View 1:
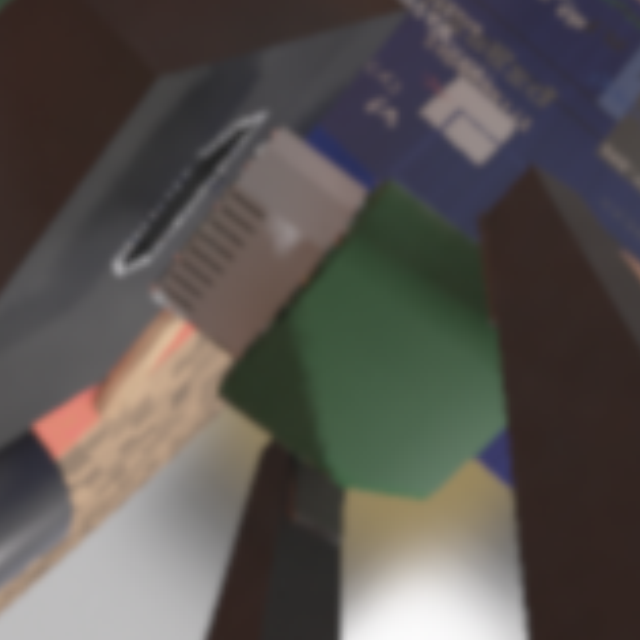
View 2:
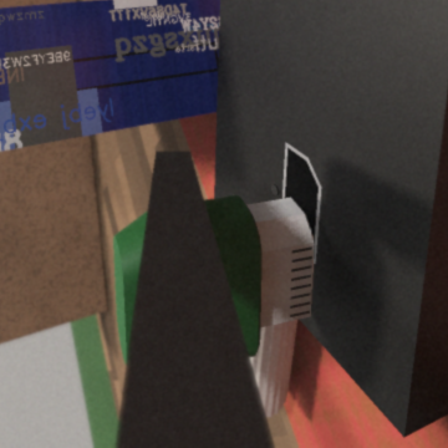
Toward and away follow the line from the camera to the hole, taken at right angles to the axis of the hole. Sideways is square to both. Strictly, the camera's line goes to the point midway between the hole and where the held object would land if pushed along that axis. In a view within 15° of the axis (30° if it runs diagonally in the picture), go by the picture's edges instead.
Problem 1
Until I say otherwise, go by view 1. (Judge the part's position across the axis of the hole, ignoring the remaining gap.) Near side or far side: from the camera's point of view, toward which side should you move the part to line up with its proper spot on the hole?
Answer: Far side

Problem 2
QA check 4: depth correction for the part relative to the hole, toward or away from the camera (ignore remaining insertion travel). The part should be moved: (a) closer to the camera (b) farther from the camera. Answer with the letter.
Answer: b

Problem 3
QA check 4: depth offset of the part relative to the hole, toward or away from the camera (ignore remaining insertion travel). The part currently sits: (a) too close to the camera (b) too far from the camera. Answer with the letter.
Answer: a

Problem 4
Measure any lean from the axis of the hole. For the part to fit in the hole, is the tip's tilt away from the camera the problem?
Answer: No

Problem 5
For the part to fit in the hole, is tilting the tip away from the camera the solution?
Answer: Yes

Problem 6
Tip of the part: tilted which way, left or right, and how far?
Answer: 7° to the left
